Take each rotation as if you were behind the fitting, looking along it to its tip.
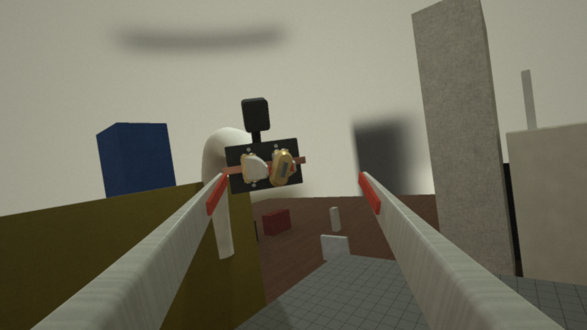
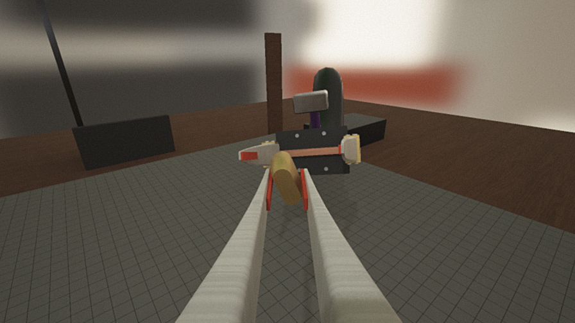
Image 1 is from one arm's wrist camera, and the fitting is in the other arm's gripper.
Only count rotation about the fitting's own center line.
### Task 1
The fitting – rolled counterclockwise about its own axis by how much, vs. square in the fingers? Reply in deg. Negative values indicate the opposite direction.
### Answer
23
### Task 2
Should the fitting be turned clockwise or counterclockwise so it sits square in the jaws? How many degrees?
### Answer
Clockwise, 23 deg
